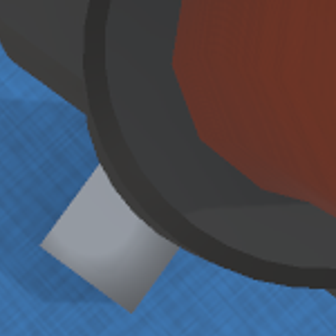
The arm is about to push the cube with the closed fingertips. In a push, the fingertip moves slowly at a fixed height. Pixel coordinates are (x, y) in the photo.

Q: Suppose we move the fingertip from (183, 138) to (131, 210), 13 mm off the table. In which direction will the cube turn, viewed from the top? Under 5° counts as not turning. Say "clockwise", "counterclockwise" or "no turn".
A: no turn
